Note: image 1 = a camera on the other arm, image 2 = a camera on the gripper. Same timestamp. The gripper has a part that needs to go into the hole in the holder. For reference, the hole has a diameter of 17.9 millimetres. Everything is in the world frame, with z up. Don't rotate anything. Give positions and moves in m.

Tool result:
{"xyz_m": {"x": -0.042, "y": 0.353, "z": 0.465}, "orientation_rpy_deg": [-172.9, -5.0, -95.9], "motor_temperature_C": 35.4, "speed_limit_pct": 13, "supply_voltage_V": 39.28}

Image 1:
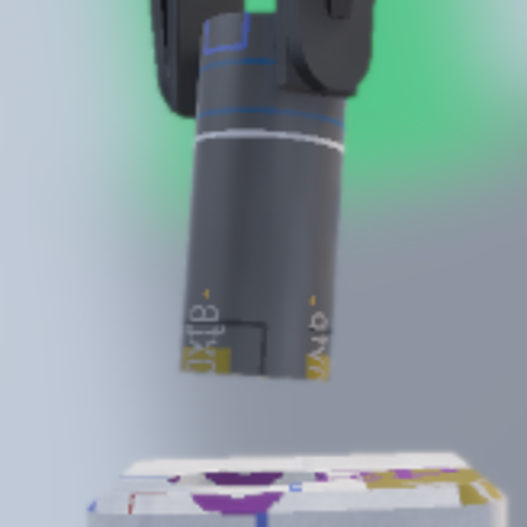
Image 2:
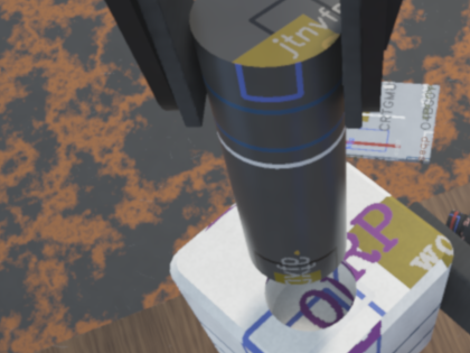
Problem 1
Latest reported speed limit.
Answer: 13%

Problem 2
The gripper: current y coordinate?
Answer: 0.353
